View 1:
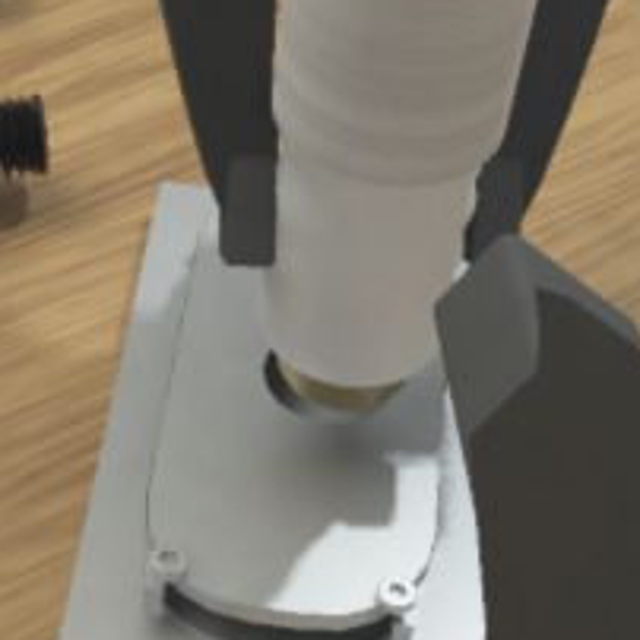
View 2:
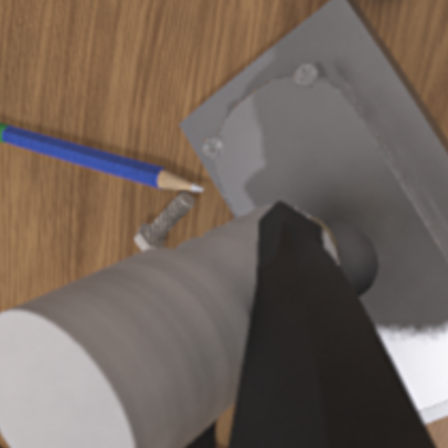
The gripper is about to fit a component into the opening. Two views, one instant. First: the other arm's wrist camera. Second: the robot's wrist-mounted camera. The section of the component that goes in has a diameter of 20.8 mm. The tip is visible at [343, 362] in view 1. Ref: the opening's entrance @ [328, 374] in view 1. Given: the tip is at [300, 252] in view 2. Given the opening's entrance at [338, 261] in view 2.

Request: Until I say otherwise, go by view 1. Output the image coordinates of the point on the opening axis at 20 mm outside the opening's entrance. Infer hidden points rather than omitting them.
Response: [343, 286]
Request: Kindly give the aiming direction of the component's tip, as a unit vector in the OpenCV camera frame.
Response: [-0.06, 0.63, 0.77]
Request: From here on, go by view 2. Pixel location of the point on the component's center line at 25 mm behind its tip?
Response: [249, 286]
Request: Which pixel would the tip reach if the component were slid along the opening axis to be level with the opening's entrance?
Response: [318, 239]
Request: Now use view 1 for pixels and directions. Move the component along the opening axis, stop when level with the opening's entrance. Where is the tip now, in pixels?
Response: [335, 408]
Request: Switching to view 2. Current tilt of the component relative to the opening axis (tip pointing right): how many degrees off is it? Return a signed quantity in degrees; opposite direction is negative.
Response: 0
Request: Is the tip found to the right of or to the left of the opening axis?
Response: left
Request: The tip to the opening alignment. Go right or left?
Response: right
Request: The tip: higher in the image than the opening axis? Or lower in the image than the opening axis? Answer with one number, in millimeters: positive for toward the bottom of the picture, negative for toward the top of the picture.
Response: -4.9
